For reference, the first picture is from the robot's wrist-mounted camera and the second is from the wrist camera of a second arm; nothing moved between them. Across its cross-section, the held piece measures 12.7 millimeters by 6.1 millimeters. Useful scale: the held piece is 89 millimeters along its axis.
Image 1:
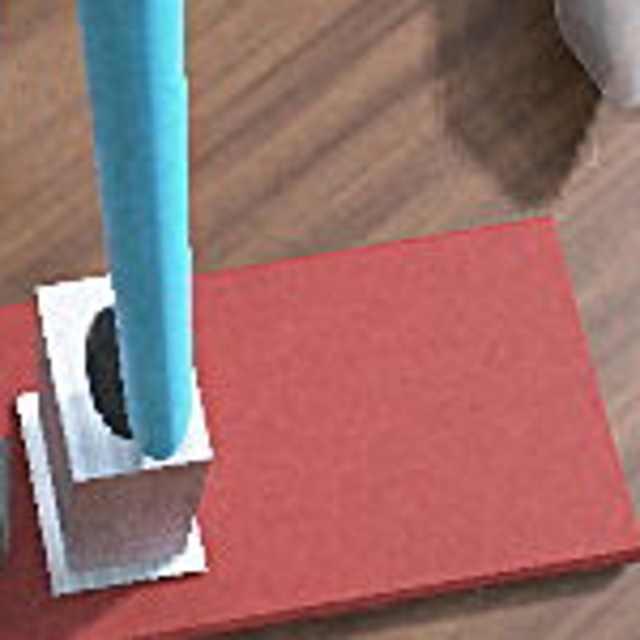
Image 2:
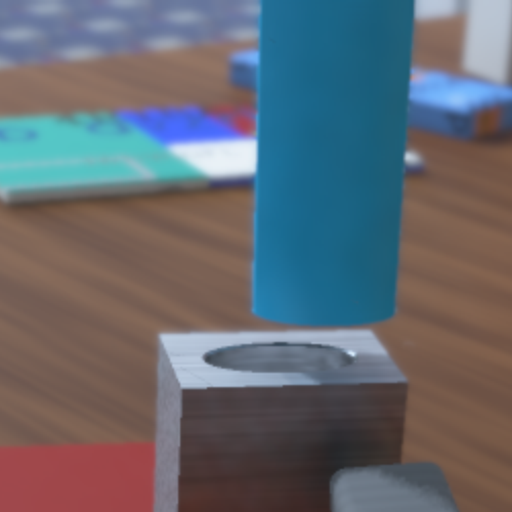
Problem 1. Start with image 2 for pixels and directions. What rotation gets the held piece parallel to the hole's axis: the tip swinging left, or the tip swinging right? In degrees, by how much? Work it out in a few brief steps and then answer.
Tip at (324, 311)
20 mm back along its center line: (333, 91)
If it were straight, that would be at (340, 85)
The difference has a component of 6.3 px left
At about 12.04 px/mm, that's 6.3 / 12.04 = 0.5 mm
Its top leans asin(0.5 / 20) = 1° that way, so its tip points right
So: Left, 1 degree
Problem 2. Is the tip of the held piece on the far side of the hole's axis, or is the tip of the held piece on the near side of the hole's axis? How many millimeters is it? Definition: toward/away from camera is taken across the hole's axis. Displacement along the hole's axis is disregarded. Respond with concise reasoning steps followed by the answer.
Image 2: tip at (324, 311), hole at (280, 357)
Image 1: tip at (159, 396), hole at (123, 371)
Let g be the gap along the axis, d the offset away from image 2's camera, and s the offset to the right in image 2
s ≈ 3.5 mm
In image 2 it looks 4.2 mm out along the axis: 0.94 g + 0.35 d = 4.2
In image 1 it looks 3.5 mm across the axis (right is positive): 1.0 d + 0.06 s = 3.5
Solving: g = 3.2 mm, d = 3.3 mm
So: Far side, 3.3 mm
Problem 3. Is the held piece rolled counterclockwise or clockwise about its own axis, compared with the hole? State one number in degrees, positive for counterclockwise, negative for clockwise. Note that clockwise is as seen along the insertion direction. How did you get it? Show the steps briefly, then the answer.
Across its tip, its midline runs from (253, 310) to (394, 312)
Matched to the hole, that would run from (255, 316) to (391, 307)
So it's rolled about 11° clockwise
So: -11
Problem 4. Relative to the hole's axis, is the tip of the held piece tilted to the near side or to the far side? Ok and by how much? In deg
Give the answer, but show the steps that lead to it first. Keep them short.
If it were straight, the held piece would be seen about 71° from end-on
It's seen about 65° from end-on
Its top leans 71 - 65 = 6° to the near side, so its tip points to the far side
So: Far side, 6 degrees
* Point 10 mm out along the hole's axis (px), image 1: (128, 327)
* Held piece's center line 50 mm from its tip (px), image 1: (135, 78)
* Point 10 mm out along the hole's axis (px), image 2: (287, 247)
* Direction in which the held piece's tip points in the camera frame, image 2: [-0.01, 0.86, 0.51]
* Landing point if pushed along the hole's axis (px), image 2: (321, 346)
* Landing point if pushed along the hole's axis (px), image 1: (156, 409)
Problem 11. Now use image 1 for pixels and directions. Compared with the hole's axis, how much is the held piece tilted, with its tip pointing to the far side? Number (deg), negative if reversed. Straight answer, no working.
-1
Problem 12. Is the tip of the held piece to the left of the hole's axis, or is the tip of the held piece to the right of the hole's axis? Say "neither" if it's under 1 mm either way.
Right
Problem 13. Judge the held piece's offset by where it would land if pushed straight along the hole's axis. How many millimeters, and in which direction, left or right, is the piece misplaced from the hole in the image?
3.6 mm, right
